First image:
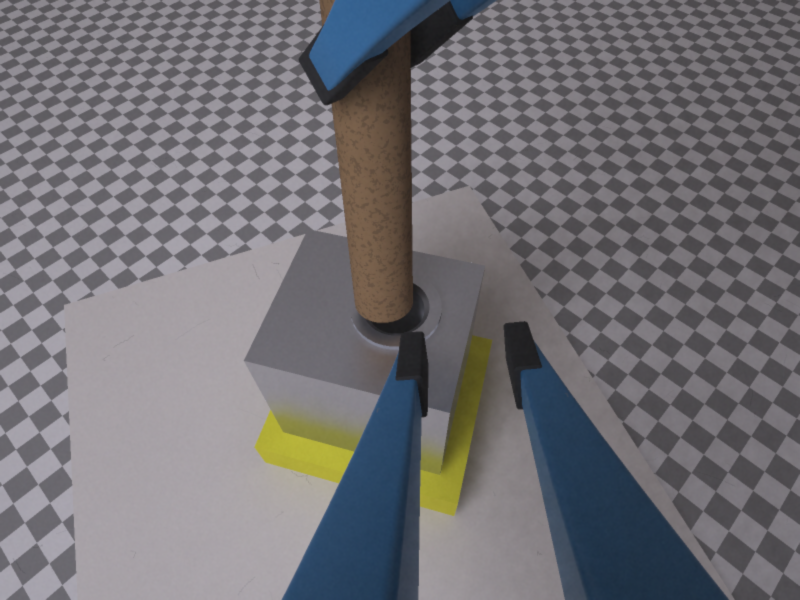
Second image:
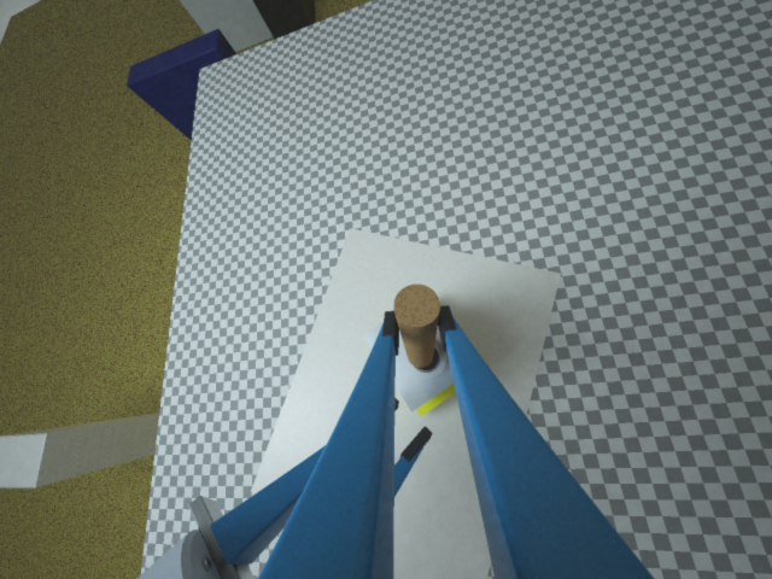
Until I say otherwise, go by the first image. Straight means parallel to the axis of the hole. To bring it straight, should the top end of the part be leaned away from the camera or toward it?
Lean it 11 degrees toward the camera.
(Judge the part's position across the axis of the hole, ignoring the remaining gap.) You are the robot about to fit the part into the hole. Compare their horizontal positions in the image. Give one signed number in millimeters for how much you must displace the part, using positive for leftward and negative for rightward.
-4 mm
